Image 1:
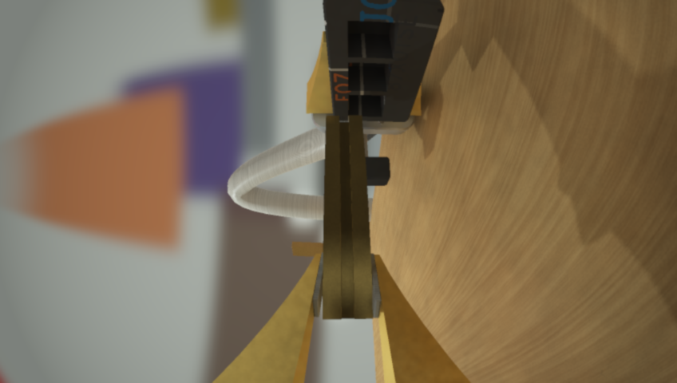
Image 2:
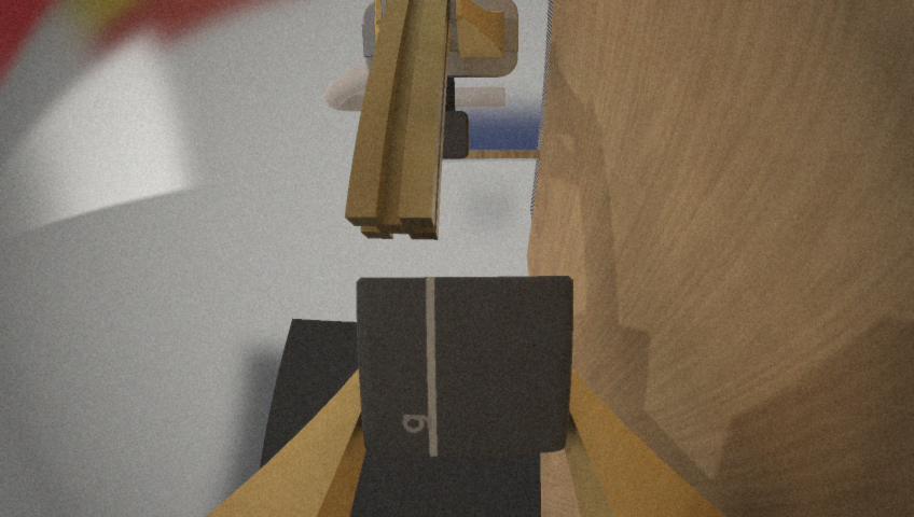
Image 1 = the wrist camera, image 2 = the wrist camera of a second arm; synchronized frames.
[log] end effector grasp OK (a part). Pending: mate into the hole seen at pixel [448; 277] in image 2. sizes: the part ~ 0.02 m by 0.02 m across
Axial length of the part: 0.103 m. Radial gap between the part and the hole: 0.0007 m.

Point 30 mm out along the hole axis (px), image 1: (367,150)
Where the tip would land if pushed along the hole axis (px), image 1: (344,110)
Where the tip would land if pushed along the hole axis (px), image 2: (395,277)
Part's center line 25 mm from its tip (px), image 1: (345,162)

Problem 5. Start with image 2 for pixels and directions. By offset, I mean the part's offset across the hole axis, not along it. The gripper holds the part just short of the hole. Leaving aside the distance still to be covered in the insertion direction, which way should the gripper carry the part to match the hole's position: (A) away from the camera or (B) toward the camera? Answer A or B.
A
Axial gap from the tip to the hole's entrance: 11.9 mm
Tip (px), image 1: (344,126)

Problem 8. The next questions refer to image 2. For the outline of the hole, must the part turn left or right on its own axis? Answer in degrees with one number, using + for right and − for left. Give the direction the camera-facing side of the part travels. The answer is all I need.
0

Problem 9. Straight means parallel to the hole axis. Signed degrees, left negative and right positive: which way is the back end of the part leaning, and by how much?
+3°
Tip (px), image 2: (395,229)
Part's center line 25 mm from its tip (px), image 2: (403,141)
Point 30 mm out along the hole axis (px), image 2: (448,164)
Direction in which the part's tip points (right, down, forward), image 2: [-0.03, 0.98, -0.19]
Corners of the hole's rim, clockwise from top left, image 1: (348,94), (386,95), (382,117), (348,116)

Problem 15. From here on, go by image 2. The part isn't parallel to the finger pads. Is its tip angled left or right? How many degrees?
2 deg left

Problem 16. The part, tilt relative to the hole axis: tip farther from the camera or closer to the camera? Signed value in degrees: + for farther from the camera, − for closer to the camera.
-7

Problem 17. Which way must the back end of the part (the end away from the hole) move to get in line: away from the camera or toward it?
Toward it
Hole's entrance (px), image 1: (366,106)

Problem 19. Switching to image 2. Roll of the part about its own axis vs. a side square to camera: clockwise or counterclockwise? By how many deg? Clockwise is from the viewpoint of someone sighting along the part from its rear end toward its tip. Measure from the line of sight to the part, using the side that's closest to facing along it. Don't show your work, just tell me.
12 deg clockwise
